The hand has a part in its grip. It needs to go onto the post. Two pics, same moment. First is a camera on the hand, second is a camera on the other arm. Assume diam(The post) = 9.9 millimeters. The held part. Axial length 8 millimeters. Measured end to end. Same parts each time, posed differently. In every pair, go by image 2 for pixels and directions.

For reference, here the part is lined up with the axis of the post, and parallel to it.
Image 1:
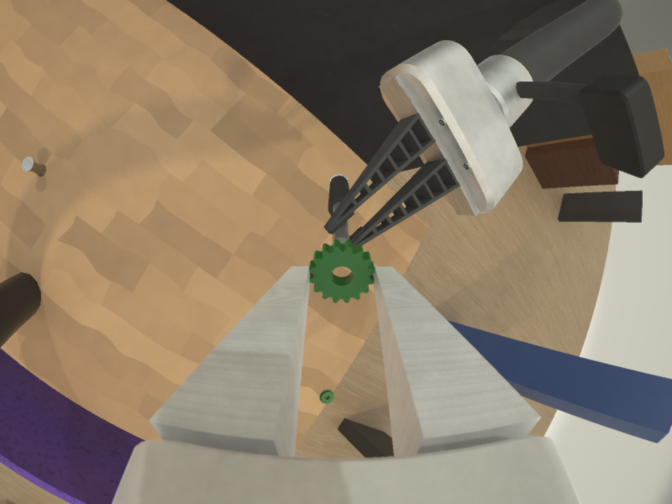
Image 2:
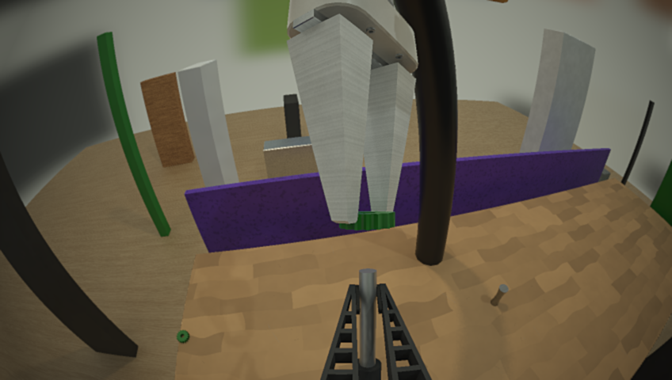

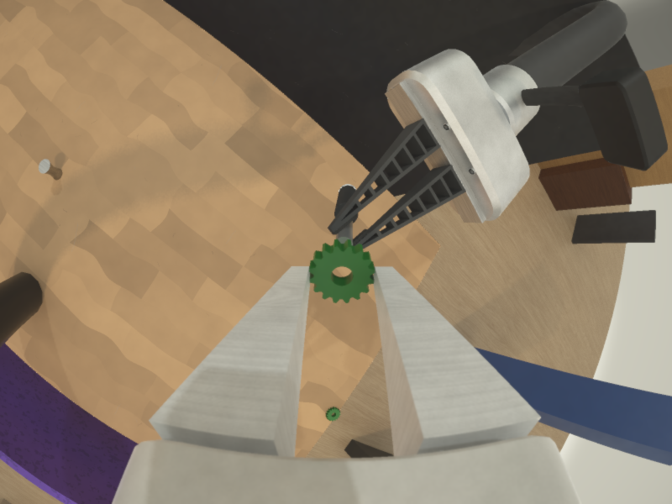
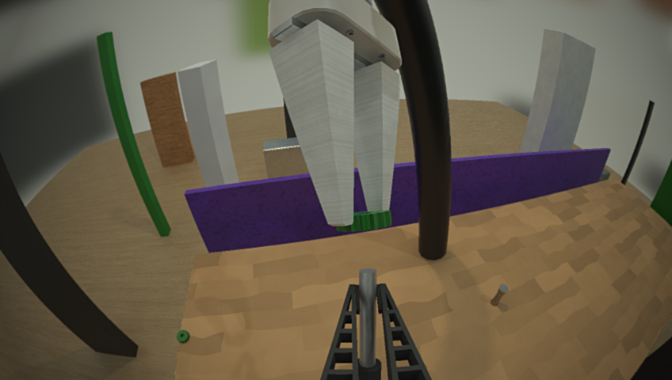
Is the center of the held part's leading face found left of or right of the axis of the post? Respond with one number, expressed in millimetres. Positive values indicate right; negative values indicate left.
-2
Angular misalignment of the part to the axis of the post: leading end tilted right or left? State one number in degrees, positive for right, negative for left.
5
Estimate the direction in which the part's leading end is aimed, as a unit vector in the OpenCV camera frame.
[0.11, 0.99, -0.02]

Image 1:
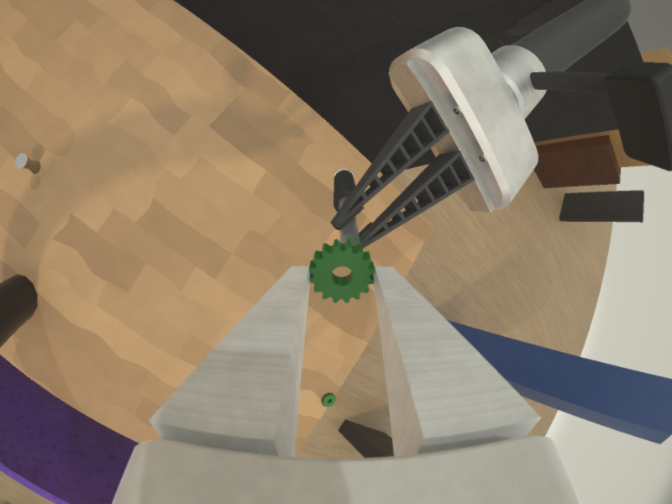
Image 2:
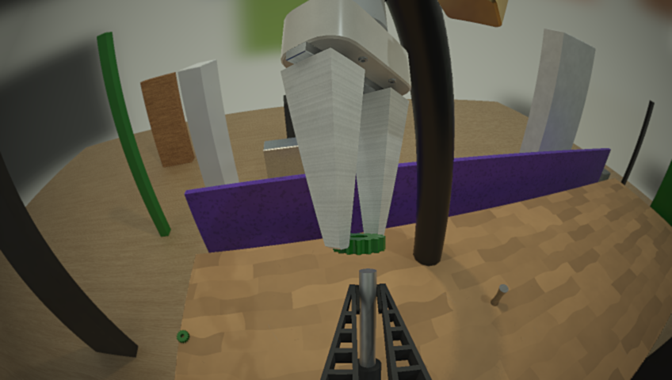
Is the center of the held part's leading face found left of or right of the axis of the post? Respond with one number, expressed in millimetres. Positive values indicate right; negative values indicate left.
-5
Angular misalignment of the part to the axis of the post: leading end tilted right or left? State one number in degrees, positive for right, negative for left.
0
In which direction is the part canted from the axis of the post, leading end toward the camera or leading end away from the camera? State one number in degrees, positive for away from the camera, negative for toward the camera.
0
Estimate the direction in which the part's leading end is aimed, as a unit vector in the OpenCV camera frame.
[0.02, 1.00, -0.02]

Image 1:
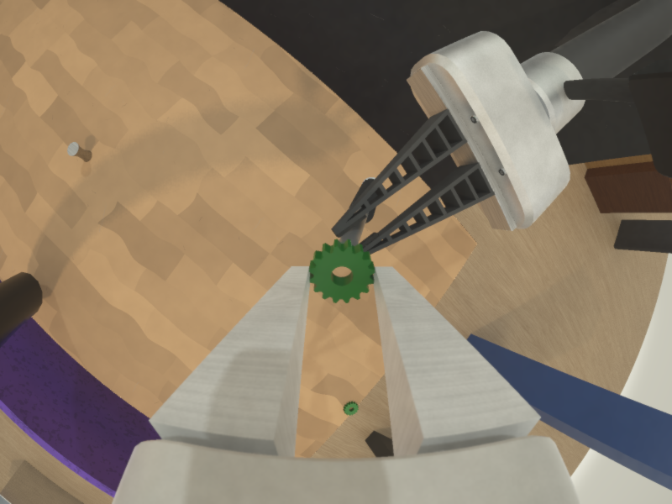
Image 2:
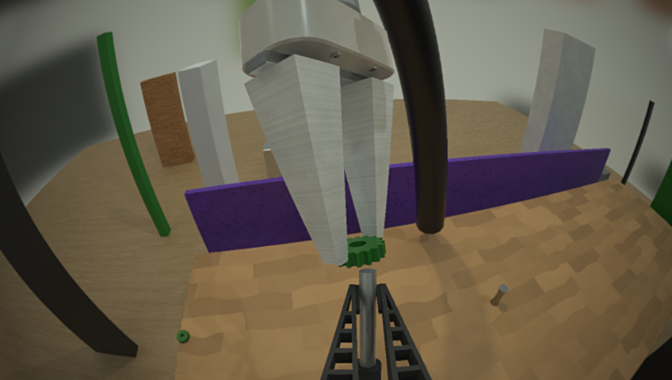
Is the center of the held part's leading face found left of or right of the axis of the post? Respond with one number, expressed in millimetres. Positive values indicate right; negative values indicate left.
-5
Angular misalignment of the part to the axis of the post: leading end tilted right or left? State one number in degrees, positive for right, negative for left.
7
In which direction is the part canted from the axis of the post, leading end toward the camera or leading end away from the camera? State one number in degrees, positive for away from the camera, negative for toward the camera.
9
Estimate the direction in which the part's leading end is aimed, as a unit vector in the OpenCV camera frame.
[0.15, 0.98, 0.13]

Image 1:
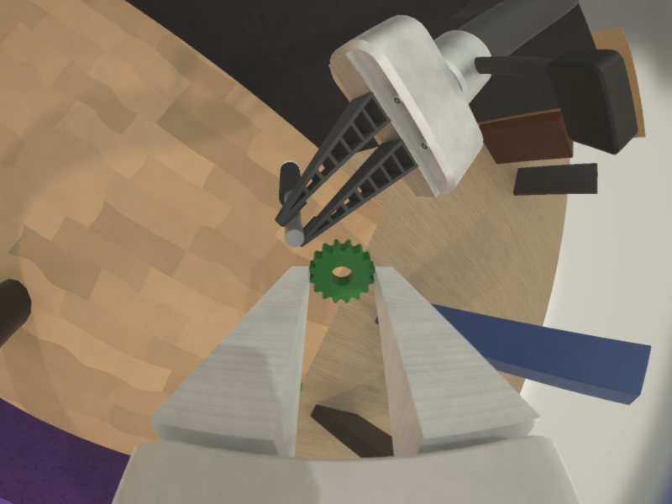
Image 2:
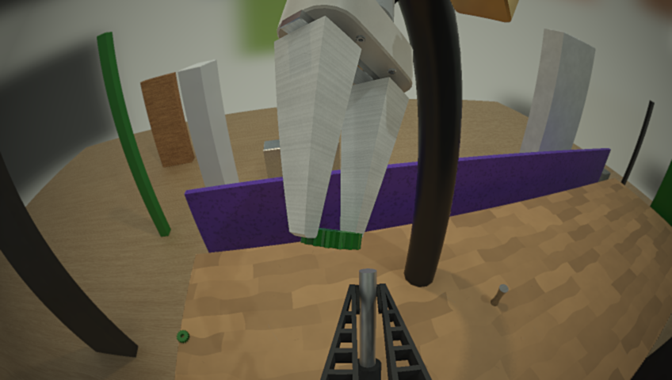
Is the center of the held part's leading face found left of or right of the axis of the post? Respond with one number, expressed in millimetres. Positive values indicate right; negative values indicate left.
-19
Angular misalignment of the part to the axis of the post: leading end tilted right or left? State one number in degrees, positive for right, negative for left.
-8
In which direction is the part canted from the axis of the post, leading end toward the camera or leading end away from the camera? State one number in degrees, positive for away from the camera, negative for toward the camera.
-5
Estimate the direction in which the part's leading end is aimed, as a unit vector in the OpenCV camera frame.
[-0.11, 0.99, -0.11]

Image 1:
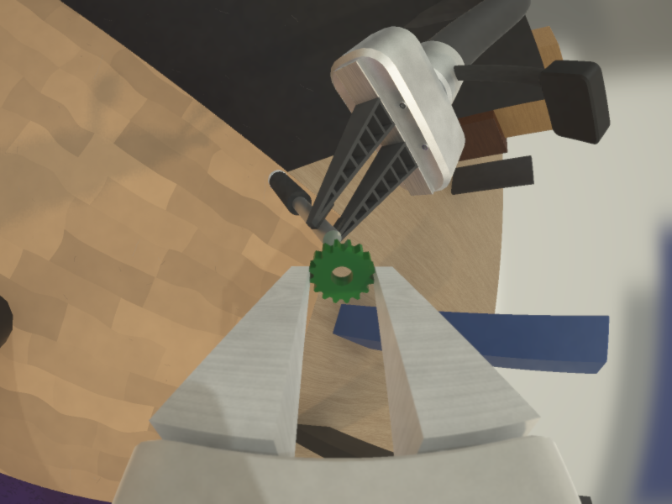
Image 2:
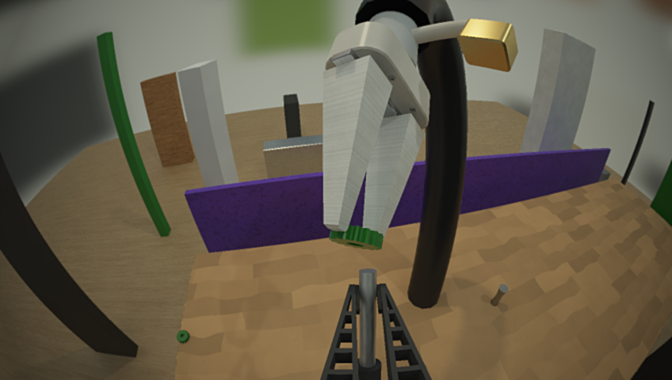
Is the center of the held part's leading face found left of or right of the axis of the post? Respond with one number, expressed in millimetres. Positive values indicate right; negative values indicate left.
-7
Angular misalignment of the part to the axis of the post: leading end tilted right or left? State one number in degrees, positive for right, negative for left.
-12
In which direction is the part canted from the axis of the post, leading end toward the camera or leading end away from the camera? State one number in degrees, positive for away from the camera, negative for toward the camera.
-18
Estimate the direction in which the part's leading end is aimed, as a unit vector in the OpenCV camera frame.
[-0.20, 0.93, -0.31]
